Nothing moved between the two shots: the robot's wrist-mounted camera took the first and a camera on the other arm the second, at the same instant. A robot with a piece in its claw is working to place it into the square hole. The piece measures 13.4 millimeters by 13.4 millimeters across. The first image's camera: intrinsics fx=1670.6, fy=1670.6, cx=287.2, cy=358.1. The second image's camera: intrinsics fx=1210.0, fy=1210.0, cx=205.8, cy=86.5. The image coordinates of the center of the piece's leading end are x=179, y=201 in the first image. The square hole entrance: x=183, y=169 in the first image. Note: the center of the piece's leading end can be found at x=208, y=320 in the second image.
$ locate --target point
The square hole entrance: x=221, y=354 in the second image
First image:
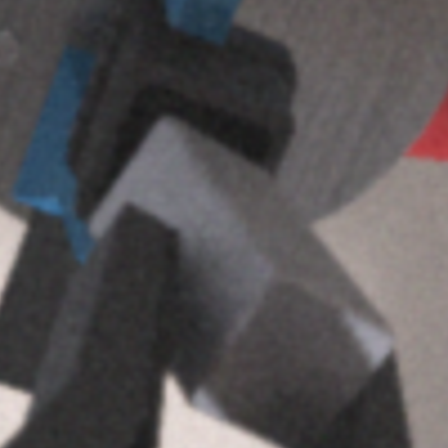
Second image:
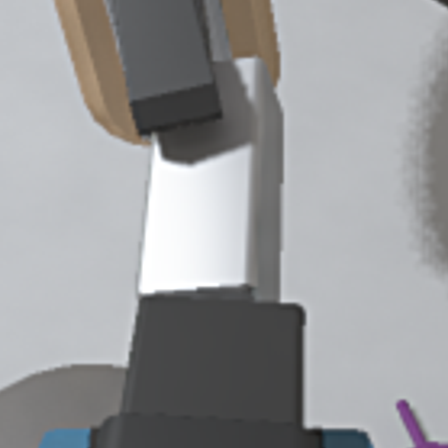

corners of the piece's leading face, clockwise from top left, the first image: x=164, y=117, x=267, y=177, x=193, y=280, x=89, y=226
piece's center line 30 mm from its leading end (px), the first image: x=288, y=362
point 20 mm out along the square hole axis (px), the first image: x=187, y=241
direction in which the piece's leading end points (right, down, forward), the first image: [-0.34, -0.50, 0.80]
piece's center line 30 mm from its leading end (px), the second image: x=222, y=101
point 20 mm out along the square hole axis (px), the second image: x=232, y=228
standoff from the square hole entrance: 4.6 mm
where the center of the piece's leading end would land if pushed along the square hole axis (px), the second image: x=205, y=352
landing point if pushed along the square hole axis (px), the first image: x=179, y=186

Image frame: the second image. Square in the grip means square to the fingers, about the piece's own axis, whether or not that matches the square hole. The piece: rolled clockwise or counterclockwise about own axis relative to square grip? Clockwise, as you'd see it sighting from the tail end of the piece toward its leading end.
clockwise

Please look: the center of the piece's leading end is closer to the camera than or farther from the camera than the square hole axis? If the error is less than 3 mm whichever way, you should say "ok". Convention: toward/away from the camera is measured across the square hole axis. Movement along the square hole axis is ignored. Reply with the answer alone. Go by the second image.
ok

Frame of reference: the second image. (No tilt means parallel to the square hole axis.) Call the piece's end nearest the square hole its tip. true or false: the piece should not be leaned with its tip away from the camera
true

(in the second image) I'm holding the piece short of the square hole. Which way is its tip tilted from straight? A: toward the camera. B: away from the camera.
B

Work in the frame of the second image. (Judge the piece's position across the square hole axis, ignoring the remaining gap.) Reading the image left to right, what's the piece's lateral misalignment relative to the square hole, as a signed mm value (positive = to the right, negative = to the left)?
-1.7 mm

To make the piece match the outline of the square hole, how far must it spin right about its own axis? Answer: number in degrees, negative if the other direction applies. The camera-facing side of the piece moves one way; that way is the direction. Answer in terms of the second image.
14

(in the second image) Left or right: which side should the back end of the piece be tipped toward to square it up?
Right

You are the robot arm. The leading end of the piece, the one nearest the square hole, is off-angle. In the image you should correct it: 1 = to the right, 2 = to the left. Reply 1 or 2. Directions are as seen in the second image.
2
